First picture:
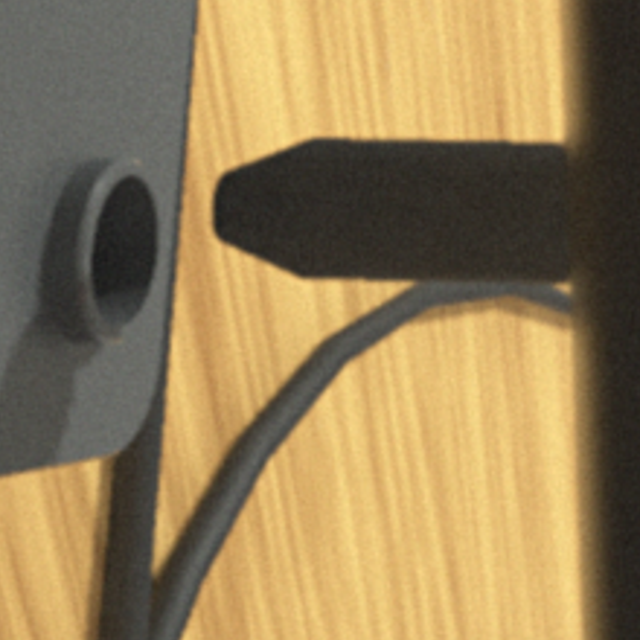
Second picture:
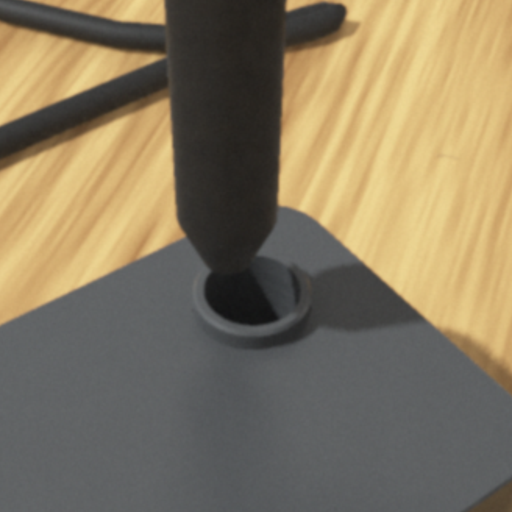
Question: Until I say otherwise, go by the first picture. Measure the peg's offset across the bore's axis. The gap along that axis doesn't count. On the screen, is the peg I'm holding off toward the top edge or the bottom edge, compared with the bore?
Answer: top
